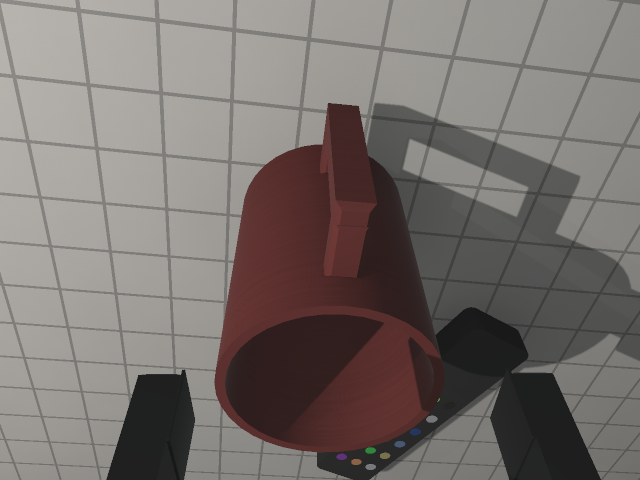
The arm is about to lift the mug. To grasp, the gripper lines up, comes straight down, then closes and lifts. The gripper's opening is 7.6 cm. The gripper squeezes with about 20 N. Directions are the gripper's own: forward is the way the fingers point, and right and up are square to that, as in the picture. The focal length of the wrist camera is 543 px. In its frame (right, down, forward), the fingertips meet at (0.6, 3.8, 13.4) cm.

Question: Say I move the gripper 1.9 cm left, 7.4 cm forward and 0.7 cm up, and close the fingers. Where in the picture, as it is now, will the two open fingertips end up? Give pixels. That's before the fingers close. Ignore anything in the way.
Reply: (169, 205) and (389, 206)

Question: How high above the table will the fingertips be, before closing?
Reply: 6.0 cm

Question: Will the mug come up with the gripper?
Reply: Yes
